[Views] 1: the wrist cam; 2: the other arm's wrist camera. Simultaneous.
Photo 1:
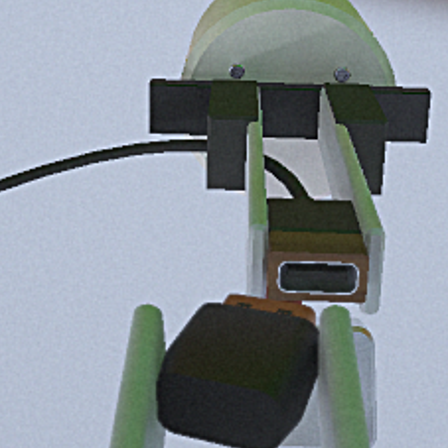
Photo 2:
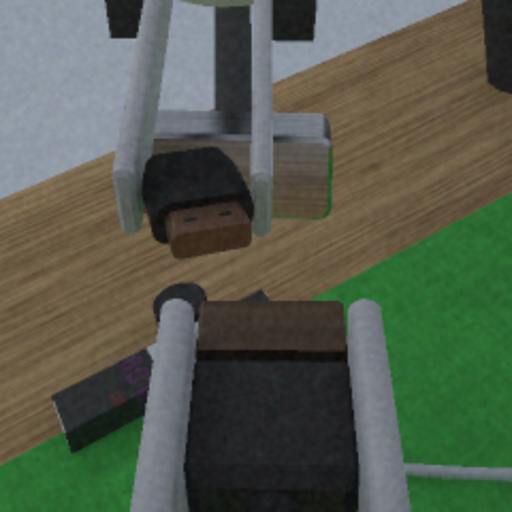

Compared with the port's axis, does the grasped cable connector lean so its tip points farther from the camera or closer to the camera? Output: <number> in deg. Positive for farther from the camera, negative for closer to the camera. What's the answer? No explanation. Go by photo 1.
+9
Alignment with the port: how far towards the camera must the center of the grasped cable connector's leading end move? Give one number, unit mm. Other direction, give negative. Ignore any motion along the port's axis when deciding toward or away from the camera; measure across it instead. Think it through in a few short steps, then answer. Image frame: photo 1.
Photo 1: tip at (270, 315), port at (318, 277)
Photo 2: tip at (212, 241), port at (272, 328)
Let g be the gap along the axis, d the offset away from photo 1's camera, and s the offset to the right in photo 1
s ≈ -8.9 mm
In photo 1 it looks 4.5 mm out along the axis: 0.55 g + 0.84 d + 0.05 s = 4.5
In photo 2 it looks 13.9 mm out along the axis: 0.76 g + 0.64 d - 0.08 s = 13.9
Solving: g = 27.6 mm, d = -12.2 mm
Final answer: -12.2
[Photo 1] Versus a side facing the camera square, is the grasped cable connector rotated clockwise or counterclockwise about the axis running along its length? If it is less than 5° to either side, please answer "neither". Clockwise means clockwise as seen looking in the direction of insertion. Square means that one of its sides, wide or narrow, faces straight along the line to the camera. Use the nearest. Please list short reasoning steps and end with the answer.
Across its tip, its midline runs from (226, 308) to (316, 323)
Square to the camera, that would run from (230, 289) to (310, 342)
So it's rolled about 26° counterclockwise
Final answer: Counterclockwise
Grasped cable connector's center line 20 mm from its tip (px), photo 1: (228, 390)
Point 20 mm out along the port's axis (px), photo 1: (329, 346)
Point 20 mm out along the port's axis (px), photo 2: (272, 224)
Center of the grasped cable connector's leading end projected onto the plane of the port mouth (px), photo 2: (199, 379)
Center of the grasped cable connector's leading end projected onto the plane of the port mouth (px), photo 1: (265, 226)
